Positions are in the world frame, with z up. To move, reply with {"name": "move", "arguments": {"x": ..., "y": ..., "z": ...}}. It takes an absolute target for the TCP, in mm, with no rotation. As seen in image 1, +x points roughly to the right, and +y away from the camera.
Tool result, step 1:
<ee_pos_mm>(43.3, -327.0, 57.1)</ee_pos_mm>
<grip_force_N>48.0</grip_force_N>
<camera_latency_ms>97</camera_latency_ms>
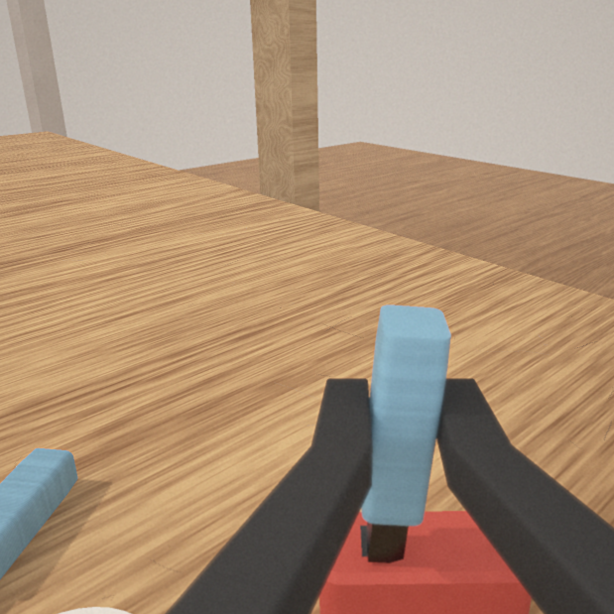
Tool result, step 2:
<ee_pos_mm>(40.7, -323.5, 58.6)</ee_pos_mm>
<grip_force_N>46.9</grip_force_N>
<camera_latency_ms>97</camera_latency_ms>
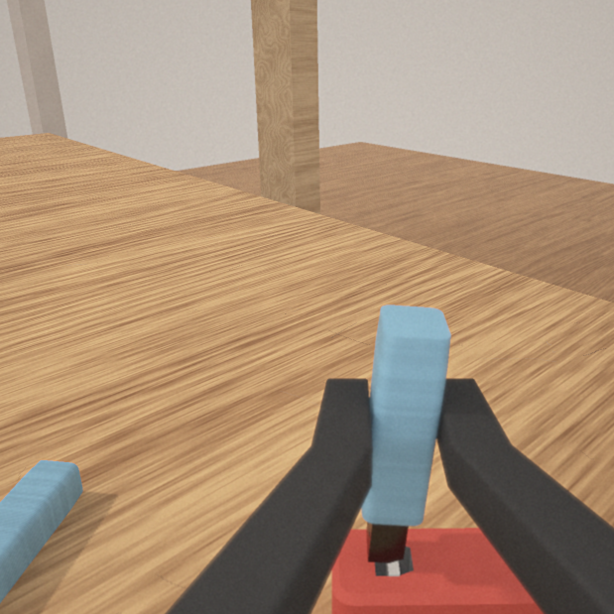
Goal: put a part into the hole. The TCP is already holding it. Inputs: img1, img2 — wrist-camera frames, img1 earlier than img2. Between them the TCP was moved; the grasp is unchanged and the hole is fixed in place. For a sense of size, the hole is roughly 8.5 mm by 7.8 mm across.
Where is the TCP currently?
(40.7, -323.5, 58.6)
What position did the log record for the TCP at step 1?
(43.3, -327.0, 57.1)
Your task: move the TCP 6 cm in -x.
{"name": "move", "arguments": {"x": -19.3, "y": -323.5, "z": 58.6}}
